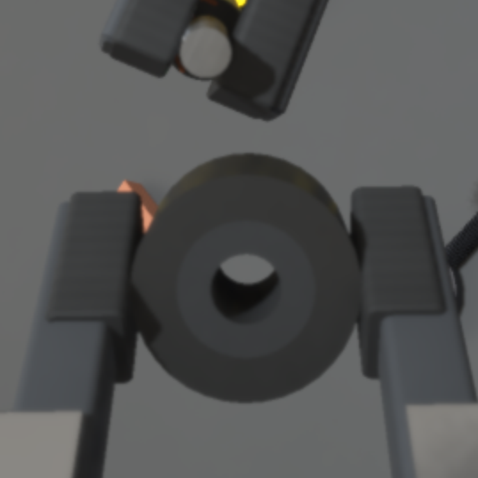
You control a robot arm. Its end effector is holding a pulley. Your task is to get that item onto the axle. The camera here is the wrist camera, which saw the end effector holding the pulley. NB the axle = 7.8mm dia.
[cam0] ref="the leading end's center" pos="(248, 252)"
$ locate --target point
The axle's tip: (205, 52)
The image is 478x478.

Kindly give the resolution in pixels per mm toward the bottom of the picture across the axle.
6.4
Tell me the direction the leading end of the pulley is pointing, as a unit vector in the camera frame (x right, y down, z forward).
[0.00, -0.04, 1.00]
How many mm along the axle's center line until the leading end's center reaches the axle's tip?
Hard to tell from nearly end-on: roughly 0 to 14 mm. A side view would settle it.
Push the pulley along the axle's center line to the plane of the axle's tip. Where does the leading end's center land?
(247, 244)
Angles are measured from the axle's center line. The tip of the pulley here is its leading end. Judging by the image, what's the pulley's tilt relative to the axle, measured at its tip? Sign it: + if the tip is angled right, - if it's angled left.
3°
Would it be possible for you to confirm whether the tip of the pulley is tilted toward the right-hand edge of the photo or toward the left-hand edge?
It is tilted toward the right-hand edge.
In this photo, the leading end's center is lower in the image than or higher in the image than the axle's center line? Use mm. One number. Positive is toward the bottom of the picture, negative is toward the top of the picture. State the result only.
30.5
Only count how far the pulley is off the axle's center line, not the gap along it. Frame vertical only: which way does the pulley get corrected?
Toward the top
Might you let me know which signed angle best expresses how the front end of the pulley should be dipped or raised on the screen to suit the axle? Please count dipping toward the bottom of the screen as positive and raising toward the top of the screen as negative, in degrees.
-3°
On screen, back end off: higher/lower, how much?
Higher, 3°
